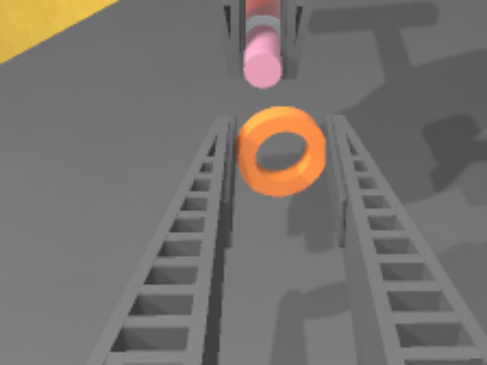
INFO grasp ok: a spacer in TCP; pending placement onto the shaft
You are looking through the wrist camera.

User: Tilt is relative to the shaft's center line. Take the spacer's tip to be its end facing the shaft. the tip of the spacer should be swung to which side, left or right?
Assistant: right
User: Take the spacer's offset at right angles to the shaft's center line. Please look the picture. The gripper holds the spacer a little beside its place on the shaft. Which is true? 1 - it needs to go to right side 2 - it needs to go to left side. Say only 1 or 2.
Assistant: 2
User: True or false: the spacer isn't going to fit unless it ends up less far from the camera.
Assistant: True
